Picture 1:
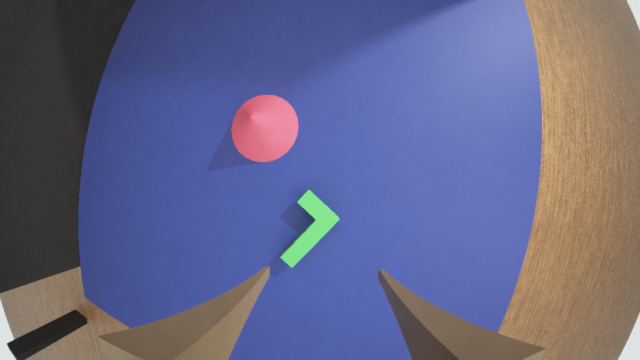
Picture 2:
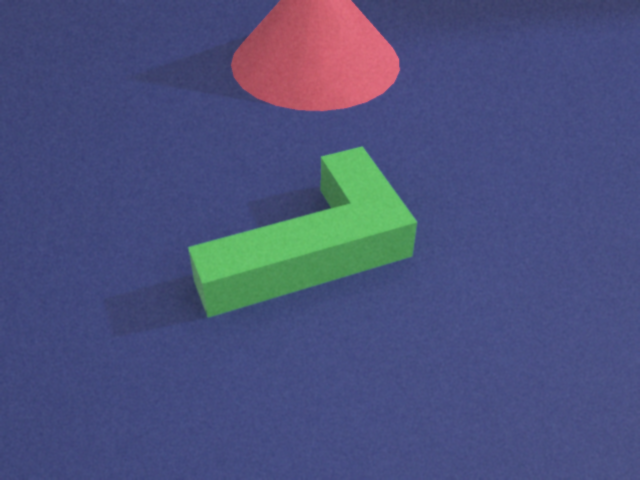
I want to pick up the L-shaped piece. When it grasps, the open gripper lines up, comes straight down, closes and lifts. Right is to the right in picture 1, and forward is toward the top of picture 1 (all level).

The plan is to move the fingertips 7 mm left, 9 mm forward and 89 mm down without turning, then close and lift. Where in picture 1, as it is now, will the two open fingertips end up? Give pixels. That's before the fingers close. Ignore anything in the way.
[282, 227] and [350, 228]

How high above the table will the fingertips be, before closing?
39 mm

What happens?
The fingers miss it, and close on air.

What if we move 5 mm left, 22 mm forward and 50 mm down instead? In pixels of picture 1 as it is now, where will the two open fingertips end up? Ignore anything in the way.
[277, 220] and [359, 222]

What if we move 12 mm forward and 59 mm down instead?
[285, 231] and [363, 232]
